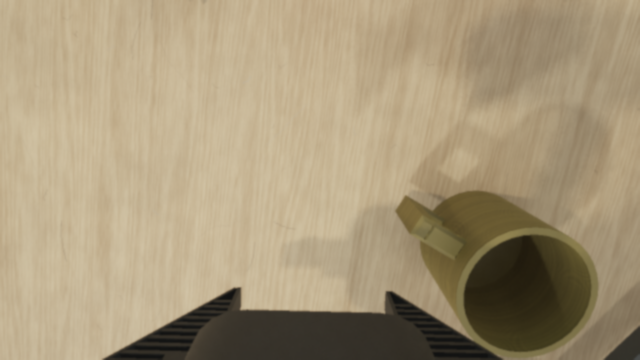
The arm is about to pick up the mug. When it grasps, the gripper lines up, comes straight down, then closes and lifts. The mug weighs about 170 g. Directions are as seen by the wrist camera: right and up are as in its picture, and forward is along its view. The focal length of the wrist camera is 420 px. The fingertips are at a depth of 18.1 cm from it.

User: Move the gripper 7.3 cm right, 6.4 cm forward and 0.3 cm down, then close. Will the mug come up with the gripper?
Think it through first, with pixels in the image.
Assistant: Open fingertips: (386, 271) and (491, 274)
Their height above the table: 4.1 cm
Way in: clear.
The fingers overlap it by 3.6 cm from their tips.
Width at the pads: 0.4 cm
Once gripped, the pads press on it head-on.
Weight: about 170 g
Center of mass: (483, 255), 2.9 cm horizontally from the middle of where it's gripped
The pads can hold that.
Answer: Yes.

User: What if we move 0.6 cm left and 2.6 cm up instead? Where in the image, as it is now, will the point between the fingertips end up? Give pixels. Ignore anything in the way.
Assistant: (300, 238)

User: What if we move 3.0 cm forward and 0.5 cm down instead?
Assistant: (314, 291)
